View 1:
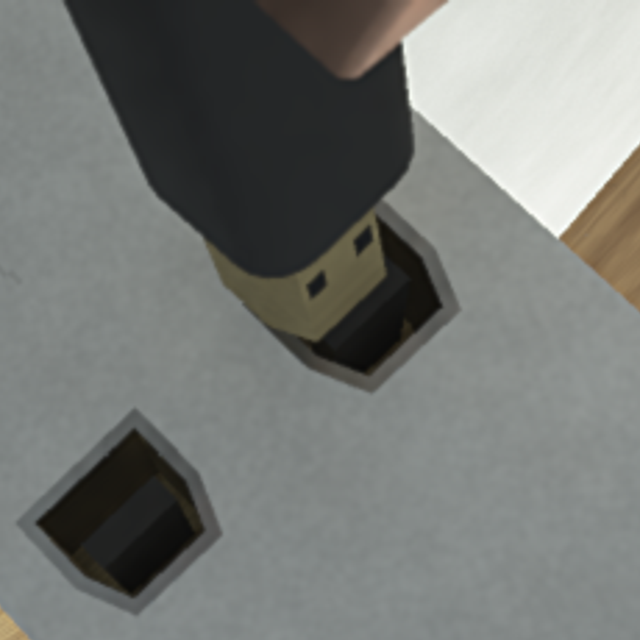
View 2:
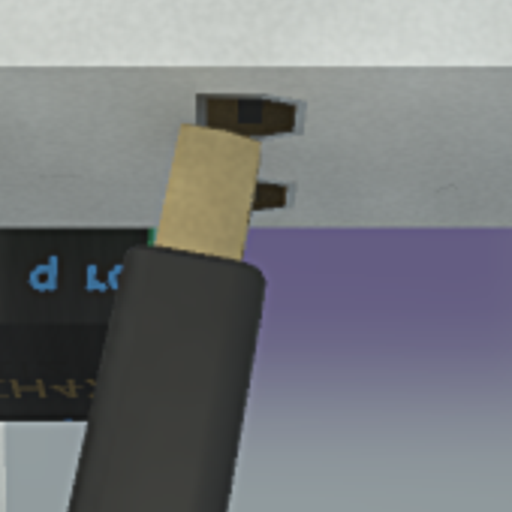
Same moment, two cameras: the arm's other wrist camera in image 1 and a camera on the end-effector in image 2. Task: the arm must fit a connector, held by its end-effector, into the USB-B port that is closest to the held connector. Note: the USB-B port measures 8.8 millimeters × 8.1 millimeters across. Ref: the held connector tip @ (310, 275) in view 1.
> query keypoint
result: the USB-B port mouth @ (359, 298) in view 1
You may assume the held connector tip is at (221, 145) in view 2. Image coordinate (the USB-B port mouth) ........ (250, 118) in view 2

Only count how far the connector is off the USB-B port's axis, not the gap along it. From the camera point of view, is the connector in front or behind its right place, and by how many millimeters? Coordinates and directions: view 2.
Behind, 1.6 mm
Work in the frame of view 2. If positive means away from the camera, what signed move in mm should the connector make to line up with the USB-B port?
-1.6 mm
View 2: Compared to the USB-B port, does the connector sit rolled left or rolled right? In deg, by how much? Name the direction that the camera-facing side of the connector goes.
0°
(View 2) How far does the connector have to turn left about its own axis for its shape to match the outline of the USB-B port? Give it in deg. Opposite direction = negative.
0
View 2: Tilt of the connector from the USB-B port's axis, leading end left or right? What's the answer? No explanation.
right
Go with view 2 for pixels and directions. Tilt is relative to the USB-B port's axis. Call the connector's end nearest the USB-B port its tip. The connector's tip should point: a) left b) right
a
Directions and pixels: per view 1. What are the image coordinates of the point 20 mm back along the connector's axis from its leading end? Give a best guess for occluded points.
(248, 63)
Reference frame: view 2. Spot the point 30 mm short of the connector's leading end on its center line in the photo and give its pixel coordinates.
(155, 482)
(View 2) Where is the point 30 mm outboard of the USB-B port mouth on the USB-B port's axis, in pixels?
(254, 458)
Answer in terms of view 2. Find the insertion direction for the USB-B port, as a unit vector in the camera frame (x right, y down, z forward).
[0.00, -0.88, 0.48]
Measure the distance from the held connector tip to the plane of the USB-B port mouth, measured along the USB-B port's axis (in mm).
2.0 mm
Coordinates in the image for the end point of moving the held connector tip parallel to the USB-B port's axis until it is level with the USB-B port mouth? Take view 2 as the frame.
(221, 125)
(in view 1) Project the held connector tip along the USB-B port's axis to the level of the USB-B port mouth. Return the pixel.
(311, 287)
